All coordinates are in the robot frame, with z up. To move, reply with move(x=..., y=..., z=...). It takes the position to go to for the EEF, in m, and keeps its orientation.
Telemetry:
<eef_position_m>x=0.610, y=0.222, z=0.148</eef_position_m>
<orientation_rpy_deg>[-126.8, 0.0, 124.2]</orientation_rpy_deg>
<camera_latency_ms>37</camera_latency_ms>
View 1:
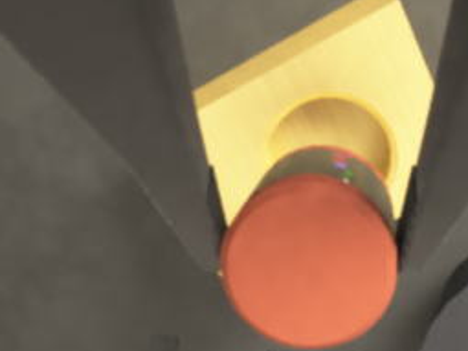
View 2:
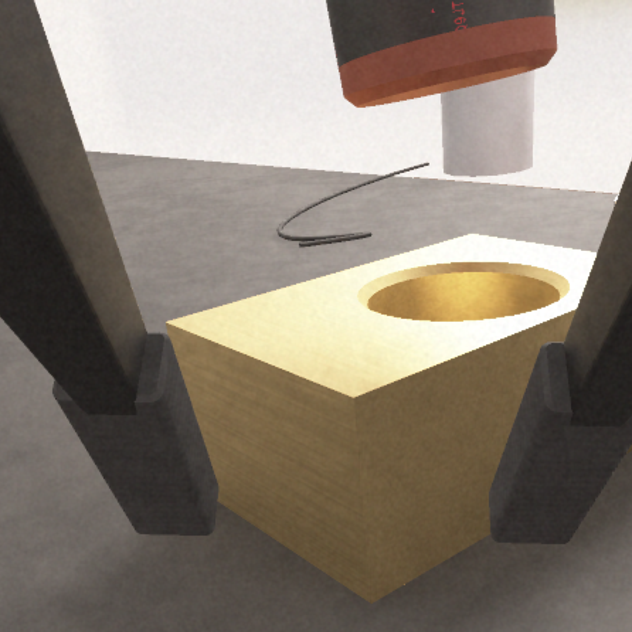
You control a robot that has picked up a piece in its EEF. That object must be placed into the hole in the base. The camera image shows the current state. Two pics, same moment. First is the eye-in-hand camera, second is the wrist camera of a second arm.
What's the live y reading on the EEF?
0.222
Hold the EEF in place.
move(x=0.610, y=0.222, z=0.148)
